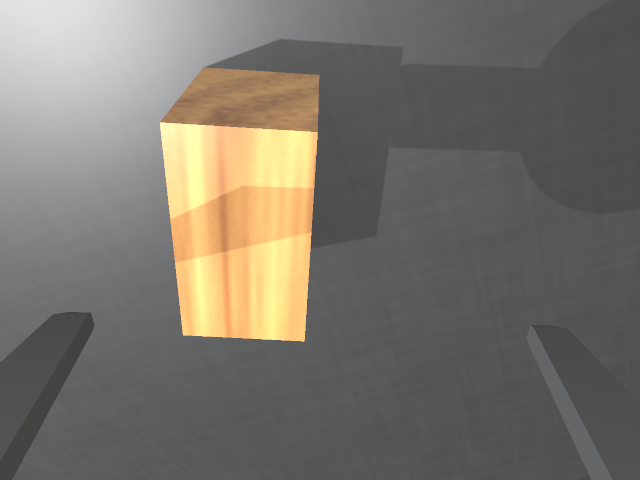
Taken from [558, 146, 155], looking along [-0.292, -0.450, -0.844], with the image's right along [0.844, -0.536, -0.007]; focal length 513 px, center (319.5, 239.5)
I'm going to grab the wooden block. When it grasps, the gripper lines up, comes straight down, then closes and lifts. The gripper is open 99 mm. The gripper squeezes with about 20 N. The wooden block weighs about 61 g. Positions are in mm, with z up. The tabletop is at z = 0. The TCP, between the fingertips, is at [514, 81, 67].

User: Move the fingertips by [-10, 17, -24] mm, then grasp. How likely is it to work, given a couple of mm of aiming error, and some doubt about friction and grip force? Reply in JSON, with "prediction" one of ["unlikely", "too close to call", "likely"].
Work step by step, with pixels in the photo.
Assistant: Open fingertips: [52, 229] and [437, 240]
Their height above the table: 43 mm
Way in: clear.
The fingers overlap it by 4 mm from their tips.
Width at the pads: 33 mm
Once gripped, the pads press on it head-on.
Weight: about 61 g
Center of mass: [252, 201], 1 mm horizontally from the middle of where it's gripped
The pads can hold that.
Answer: {"prediction": "likely"}

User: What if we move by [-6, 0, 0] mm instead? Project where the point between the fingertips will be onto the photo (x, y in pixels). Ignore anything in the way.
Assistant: [289, 335]

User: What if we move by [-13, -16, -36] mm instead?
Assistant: [308, 297]
